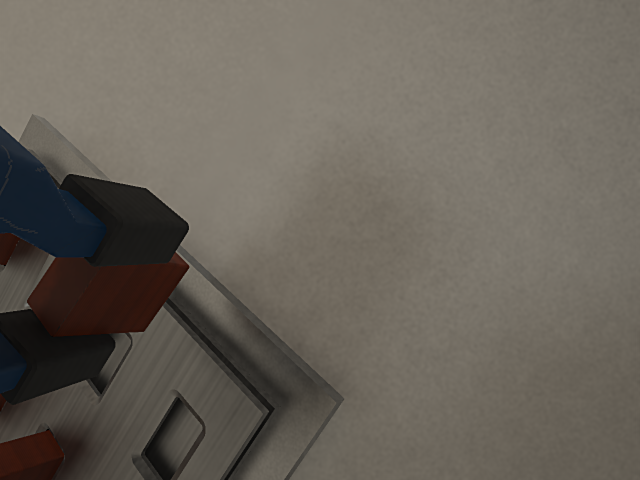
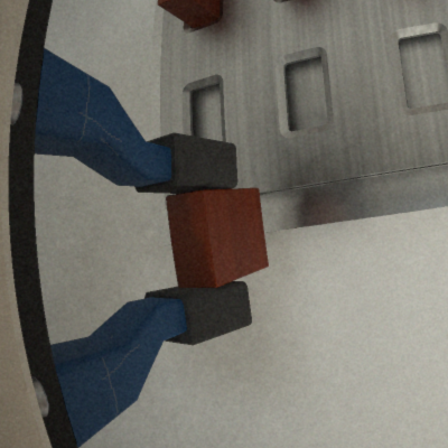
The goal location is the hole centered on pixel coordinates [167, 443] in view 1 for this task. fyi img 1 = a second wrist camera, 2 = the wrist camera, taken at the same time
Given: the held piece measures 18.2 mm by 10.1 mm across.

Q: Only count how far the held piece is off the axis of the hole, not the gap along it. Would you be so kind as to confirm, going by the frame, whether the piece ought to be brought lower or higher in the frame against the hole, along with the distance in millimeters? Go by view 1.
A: Lower, 35.2 mm

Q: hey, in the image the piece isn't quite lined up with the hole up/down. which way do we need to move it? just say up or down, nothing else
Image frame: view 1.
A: down

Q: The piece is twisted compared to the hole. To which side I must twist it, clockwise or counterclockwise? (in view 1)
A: Counterclockwise

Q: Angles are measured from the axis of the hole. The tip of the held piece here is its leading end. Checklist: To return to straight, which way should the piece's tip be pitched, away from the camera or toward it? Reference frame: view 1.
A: The tip should be pitched 5° toward the camera.

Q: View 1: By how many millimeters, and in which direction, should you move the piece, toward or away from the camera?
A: 12.6 mm away from the camera

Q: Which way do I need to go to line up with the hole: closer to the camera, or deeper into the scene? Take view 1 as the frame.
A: Deeper into the scene.
